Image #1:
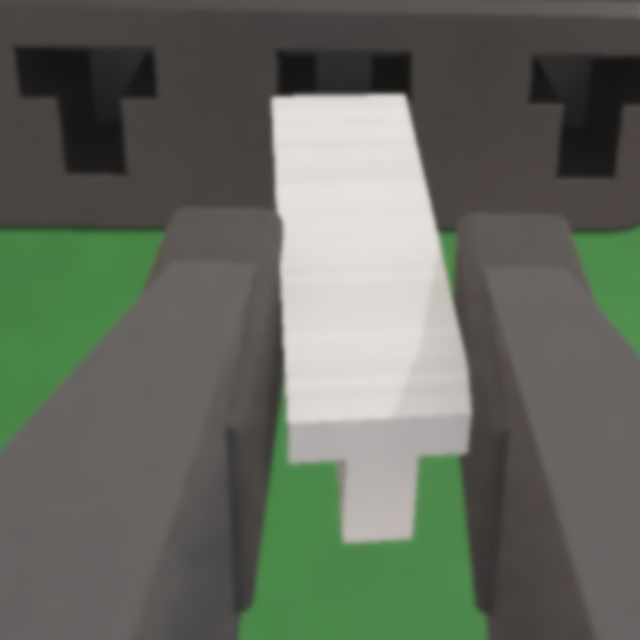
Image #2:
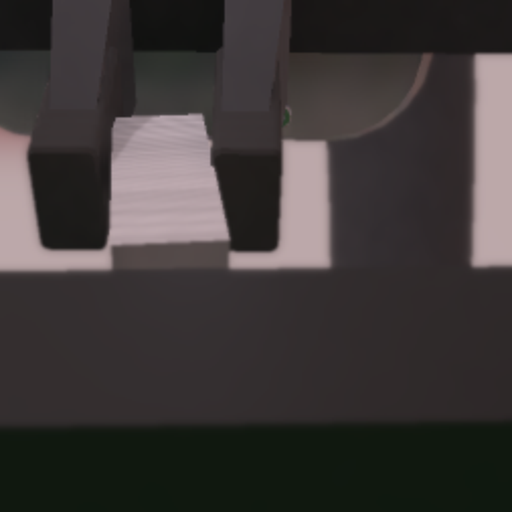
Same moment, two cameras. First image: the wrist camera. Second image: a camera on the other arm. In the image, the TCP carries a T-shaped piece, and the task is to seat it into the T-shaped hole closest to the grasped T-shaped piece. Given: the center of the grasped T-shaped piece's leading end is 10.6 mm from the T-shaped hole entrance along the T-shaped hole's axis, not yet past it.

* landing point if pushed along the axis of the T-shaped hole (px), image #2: [170, 363]
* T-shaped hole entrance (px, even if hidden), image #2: [163, 364]
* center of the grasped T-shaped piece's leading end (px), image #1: [338, 152]
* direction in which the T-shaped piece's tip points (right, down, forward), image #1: [-0.12, -0.60, 0.79]
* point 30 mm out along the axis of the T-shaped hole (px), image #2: [169, 195]
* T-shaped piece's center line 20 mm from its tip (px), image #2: [165, 220]

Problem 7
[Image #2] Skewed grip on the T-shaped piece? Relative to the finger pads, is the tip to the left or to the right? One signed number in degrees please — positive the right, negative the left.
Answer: 6
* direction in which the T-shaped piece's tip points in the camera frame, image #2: [0.09, 0.57, -0.82]

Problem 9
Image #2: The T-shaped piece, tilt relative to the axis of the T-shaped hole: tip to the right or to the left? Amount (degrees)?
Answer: 3° right

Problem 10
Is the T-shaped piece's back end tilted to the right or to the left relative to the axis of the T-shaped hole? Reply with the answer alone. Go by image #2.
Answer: left
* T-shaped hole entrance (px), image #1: [344, 116]

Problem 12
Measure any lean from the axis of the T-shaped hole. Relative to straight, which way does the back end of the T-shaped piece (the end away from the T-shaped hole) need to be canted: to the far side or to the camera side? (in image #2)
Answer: Camera side
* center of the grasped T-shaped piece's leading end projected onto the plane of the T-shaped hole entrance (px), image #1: [338, 115]
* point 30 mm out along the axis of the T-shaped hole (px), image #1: [346, 241]
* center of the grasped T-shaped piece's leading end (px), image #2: [172, 296]
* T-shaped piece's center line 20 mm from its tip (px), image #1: [355, 282]

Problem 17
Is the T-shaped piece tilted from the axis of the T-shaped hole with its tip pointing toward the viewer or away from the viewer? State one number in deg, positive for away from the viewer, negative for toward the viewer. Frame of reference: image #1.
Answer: -11

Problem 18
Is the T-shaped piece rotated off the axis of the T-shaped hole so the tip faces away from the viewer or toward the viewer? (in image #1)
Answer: toward
